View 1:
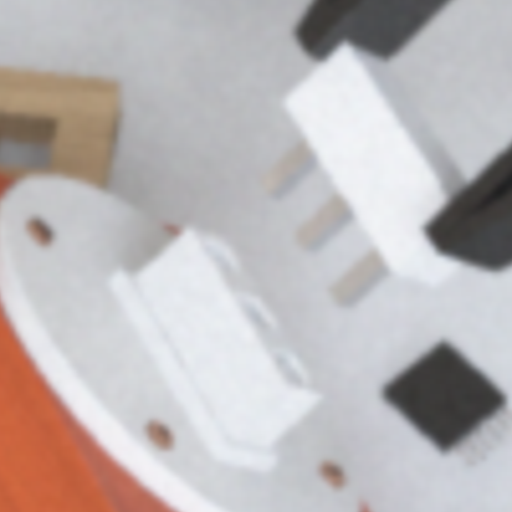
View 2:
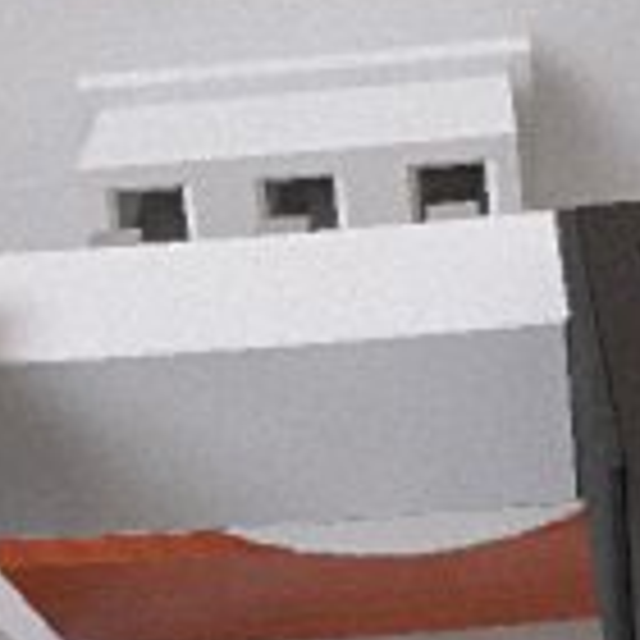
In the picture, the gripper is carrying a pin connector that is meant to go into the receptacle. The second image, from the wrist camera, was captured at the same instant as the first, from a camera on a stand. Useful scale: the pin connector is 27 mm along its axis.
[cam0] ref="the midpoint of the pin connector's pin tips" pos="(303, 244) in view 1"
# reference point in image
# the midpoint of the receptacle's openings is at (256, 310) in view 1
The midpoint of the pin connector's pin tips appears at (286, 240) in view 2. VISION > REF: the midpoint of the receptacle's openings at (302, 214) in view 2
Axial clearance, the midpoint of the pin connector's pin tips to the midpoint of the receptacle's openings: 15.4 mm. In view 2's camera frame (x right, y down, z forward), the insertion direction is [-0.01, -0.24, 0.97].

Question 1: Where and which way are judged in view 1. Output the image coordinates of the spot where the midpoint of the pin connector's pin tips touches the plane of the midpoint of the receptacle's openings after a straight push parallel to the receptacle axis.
(239, 305)
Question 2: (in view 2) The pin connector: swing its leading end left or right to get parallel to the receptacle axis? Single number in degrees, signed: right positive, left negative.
0
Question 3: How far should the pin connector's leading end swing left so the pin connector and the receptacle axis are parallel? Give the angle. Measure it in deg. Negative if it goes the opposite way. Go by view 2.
0
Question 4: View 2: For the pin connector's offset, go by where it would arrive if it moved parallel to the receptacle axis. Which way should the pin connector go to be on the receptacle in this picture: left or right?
right
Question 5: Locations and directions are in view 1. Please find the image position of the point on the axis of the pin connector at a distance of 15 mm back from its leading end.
(369, 184)
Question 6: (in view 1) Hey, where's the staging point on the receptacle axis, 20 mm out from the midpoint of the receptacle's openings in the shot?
(339, 231)
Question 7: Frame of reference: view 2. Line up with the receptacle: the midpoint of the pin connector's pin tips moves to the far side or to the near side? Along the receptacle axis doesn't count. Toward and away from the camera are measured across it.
far side
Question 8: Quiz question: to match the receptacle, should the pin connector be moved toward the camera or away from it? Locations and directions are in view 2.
Away from it
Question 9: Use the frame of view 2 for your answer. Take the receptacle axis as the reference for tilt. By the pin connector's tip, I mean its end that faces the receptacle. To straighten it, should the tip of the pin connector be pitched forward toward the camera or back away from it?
The tip should be pitched back away from the camera.
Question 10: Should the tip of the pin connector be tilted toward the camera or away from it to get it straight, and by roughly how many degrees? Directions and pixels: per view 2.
Away from the camera, 2°
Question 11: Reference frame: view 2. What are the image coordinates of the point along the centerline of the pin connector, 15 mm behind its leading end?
(273, 341)
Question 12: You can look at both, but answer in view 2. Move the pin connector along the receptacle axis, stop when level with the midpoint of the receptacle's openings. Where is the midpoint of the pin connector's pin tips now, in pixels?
(296, 159)
